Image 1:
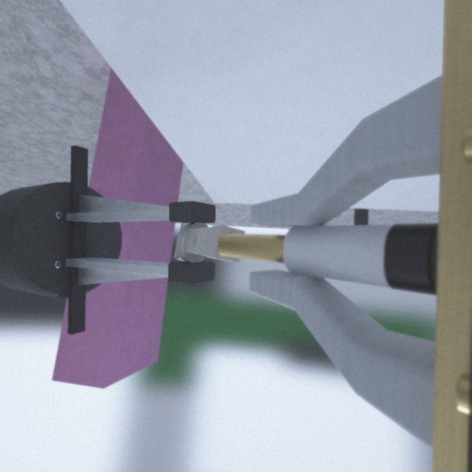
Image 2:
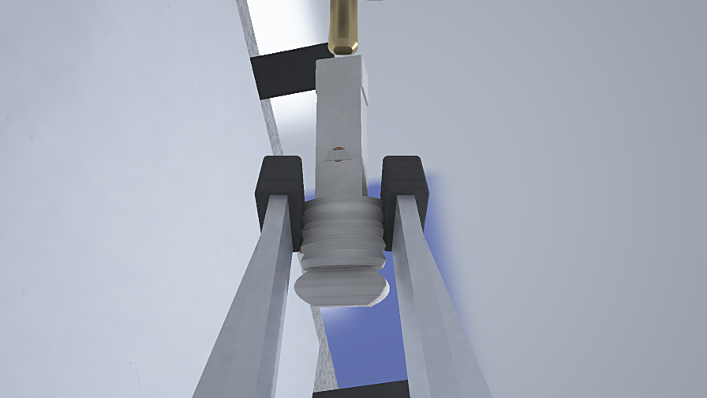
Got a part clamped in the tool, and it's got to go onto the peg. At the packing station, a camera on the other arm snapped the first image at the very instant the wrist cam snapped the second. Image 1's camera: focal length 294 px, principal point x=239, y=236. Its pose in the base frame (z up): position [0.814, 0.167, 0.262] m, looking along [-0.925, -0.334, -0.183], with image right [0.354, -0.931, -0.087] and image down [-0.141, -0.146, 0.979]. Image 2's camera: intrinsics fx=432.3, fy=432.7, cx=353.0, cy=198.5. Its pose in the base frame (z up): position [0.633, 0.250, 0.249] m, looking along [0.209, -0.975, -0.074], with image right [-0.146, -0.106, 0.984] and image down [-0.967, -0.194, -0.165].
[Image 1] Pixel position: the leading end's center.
x=230, y=244
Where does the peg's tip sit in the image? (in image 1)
x=222, y=244
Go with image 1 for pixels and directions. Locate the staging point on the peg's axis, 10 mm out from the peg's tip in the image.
x=208, y=243
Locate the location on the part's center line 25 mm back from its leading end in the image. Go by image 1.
x=209, y=243
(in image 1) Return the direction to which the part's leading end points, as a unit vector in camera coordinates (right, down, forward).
[0.44, 0.00, -0.90]
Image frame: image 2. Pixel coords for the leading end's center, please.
x=342, y=67
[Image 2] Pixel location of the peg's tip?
x=343, y=50
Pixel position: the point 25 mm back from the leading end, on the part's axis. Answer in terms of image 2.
x=342, y=143
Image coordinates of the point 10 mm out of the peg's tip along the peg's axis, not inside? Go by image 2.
x=342, y=74
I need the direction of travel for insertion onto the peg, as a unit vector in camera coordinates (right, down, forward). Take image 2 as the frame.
[0.00, -0.86, 0.51]
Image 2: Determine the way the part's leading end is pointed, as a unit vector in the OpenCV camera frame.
[-0.01, -0.95, 0.30]
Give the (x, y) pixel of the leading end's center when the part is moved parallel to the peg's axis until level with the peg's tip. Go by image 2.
x=342, y=64
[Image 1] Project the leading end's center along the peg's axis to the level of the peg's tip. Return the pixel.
x=232, y=244
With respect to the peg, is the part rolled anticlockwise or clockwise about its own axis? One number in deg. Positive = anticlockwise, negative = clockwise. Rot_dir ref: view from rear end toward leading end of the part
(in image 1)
11
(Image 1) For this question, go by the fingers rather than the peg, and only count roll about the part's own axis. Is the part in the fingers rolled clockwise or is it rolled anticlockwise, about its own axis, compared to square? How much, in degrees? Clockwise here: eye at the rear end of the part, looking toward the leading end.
11° anticlockwise
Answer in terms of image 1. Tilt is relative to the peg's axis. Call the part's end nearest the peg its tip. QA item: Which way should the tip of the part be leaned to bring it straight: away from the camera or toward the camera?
The tip should be leaned 13° away from the camera.
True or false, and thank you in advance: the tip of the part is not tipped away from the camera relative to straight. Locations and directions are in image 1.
True
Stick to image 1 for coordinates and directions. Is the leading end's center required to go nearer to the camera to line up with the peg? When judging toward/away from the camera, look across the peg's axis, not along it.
Yes
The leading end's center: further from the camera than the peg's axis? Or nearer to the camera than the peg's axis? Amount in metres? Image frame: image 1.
0.0052 m further
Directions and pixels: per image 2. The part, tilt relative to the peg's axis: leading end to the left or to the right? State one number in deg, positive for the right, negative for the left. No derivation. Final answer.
-1
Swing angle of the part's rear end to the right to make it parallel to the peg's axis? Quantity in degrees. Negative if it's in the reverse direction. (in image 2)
-1
